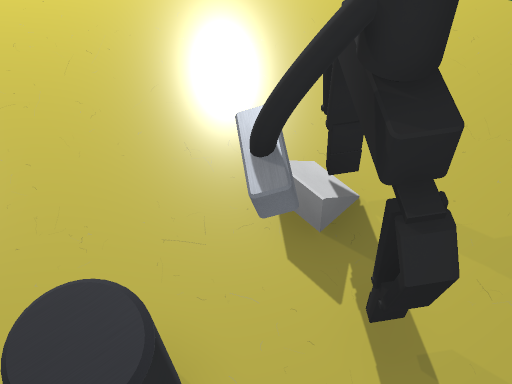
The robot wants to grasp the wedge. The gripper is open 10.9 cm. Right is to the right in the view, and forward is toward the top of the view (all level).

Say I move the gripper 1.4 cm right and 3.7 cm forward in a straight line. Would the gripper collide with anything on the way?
No.
